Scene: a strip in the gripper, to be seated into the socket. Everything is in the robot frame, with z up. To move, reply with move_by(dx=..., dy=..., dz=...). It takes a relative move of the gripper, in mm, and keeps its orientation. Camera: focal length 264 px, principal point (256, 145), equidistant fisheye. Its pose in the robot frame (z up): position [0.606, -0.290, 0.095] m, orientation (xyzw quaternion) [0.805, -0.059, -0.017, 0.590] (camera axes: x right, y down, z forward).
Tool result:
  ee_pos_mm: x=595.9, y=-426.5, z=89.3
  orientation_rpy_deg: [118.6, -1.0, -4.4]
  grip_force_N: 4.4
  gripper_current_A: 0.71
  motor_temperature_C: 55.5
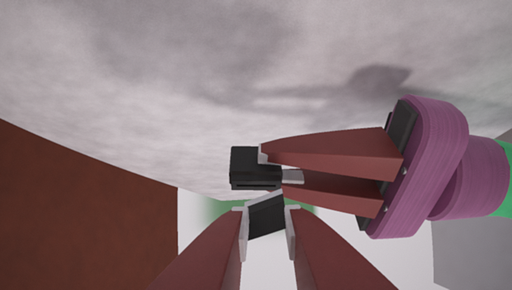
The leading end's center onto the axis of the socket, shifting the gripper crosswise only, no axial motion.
move_by(dx=-3.7, dy=-2.7, dz=2.5)
